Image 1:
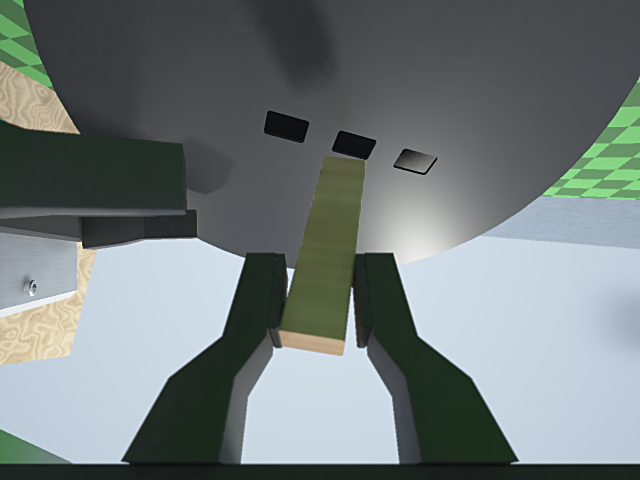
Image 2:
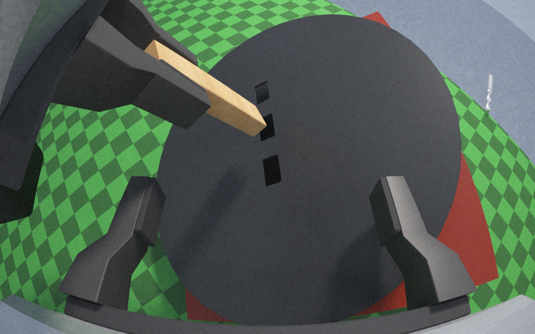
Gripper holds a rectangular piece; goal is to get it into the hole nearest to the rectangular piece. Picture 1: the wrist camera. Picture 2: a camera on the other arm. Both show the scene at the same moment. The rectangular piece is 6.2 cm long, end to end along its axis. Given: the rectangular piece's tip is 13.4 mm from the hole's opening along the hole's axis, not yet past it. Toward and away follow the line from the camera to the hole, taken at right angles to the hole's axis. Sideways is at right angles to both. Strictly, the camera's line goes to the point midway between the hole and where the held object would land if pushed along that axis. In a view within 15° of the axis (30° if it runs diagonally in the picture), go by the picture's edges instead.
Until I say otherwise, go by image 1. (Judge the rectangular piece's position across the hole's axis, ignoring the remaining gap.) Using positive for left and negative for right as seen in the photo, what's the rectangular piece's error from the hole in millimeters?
+4.0 mm

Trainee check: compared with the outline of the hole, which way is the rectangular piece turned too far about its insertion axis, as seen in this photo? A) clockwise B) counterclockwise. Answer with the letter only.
B

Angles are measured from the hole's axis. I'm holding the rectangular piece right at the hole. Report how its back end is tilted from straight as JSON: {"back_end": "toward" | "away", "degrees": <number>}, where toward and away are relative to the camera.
{"back_end": "toward", "degrees": 4}

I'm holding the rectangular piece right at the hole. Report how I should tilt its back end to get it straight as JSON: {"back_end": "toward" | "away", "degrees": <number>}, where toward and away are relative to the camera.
{"back_end": "away", "degrees": 4}

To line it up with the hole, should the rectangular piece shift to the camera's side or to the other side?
the other side

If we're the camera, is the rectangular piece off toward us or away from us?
toward us

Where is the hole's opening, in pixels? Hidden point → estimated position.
(353, 145)

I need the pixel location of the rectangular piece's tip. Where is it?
(344, 169)

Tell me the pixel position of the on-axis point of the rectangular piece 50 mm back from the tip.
(320, 295)

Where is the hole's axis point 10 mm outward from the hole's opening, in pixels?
(355, 163)

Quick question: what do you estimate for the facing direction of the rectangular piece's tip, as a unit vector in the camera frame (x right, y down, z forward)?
[0.16, -0.76, 0.63]

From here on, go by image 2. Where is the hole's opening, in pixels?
(265, 127)

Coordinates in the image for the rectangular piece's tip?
(253, 120)

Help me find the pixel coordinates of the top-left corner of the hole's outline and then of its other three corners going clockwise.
(257, 119), (271, 112), (275, 135), (259, 142)

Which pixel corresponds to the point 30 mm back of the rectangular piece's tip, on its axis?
(212, 96)

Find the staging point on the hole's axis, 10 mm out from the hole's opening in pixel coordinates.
(255, 118)

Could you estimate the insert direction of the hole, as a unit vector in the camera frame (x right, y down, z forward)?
[0.52, 0.33, 0.79]

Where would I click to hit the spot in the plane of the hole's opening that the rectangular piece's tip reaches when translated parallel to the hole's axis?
(268, 132)

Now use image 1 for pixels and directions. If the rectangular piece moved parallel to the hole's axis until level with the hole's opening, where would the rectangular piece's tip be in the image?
(342, 145)

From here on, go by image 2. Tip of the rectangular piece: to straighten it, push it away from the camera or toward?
Toward

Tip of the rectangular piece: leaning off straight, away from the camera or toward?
Away
